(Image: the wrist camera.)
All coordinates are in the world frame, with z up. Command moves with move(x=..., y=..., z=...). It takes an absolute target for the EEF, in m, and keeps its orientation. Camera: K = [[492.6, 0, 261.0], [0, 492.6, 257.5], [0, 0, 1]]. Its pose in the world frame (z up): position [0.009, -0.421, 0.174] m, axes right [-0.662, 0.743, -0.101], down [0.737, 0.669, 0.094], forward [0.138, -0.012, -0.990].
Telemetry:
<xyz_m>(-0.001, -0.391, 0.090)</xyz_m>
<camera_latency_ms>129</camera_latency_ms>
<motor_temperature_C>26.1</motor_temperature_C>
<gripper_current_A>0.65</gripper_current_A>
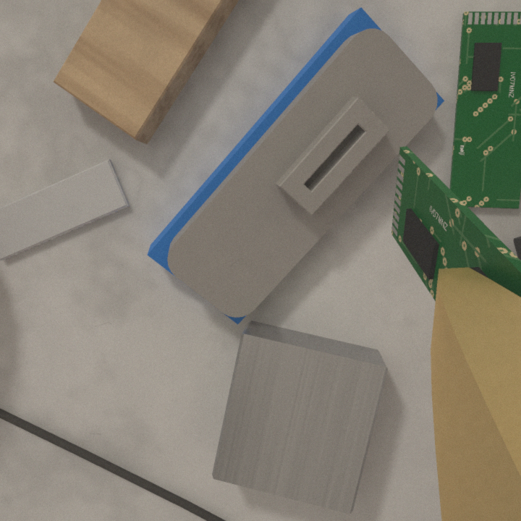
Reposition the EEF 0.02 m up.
move(x=-0.001, y=-0.391, z=0.110)
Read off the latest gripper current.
0.65 A
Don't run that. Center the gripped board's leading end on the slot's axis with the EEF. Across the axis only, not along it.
move(x=-0.001, y=-0.397, z=0.092)
